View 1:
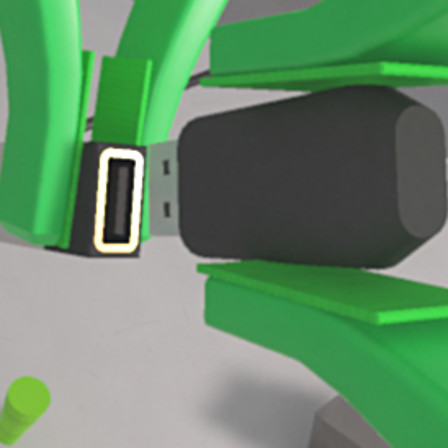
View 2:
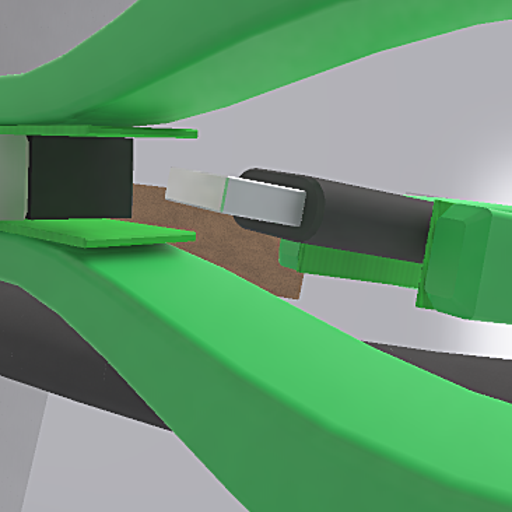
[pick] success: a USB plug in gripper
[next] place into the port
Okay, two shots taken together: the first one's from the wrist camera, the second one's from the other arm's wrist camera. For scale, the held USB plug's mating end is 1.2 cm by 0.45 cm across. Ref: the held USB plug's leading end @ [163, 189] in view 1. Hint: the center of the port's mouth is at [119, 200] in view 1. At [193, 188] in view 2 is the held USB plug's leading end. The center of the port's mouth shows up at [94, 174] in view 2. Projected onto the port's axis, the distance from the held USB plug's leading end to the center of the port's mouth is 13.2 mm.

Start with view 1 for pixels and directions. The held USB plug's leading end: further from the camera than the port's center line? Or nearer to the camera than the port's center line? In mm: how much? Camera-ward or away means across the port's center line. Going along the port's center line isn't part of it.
1.6 mm nearer

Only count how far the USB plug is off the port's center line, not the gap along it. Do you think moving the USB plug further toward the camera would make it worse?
Yes

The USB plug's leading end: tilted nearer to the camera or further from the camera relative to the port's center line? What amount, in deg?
9° further

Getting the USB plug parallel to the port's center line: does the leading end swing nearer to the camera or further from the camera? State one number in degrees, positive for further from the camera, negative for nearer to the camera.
-9

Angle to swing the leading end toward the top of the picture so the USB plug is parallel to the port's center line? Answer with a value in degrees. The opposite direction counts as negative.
+3

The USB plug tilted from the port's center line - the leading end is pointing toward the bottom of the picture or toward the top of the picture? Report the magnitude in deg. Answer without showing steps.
3° down

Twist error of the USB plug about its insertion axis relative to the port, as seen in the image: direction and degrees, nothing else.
counterclockwise 4°

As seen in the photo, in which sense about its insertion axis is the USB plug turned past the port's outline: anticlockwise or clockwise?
anticlockwise

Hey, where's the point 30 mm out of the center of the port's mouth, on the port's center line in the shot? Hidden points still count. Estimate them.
[254, 212]

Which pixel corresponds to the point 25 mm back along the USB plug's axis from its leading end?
[263, 182]

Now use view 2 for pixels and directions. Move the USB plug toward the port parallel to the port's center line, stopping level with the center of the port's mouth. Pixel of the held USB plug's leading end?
[103, 188]

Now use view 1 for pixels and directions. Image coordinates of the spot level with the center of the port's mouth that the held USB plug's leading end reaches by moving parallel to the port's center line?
[110, 186]
